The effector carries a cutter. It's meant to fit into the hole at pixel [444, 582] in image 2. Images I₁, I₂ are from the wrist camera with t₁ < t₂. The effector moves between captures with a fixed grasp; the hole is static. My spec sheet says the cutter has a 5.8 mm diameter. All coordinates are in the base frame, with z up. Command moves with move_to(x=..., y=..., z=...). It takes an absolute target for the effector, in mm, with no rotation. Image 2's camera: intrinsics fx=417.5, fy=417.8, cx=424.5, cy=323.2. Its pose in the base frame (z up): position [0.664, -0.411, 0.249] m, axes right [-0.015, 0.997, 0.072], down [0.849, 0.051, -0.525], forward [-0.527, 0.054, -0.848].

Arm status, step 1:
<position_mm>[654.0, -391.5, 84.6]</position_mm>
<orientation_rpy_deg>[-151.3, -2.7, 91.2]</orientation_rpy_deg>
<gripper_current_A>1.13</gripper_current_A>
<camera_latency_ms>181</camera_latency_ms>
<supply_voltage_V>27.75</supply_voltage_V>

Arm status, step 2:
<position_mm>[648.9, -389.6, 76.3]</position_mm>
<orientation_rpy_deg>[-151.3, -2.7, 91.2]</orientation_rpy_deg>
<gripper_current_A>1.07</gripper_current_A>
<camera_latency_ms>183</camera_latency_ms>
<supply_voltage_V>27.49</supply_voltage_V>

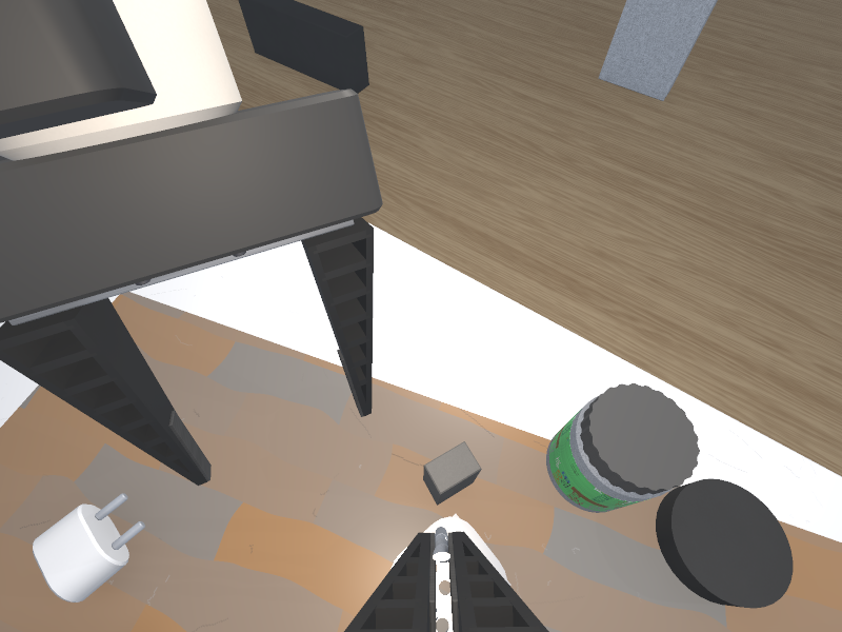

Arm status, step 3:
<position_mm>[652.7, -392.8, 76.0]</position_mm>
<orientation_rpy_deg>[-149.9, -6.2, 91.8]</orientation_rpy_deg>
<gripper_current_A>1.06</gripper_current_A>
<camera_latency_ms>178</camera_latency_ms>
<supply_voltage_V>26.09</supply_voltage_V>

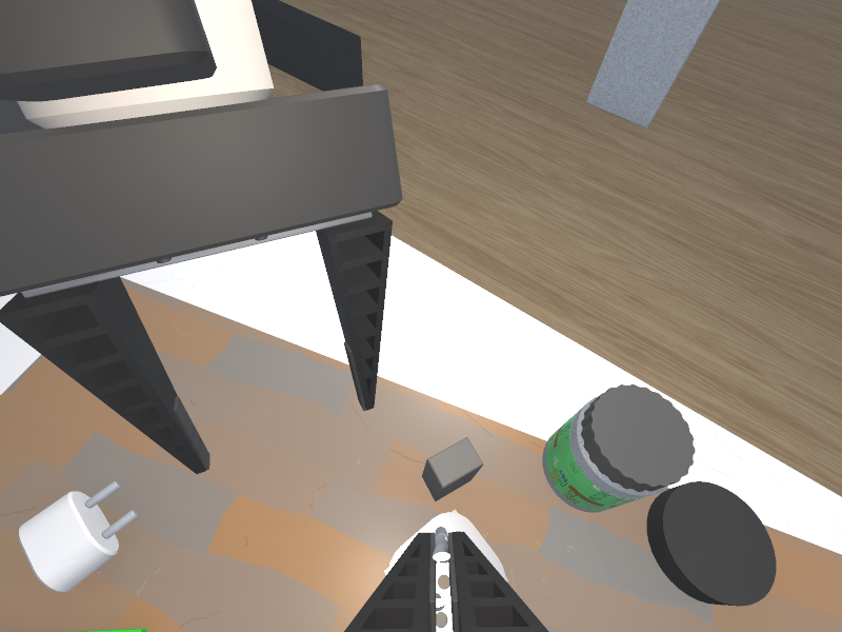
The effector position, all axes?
[652.7, -392.8, 76.0]

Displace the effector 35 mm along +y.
move_to(x=652.7, y=-357.8, z=76.0)
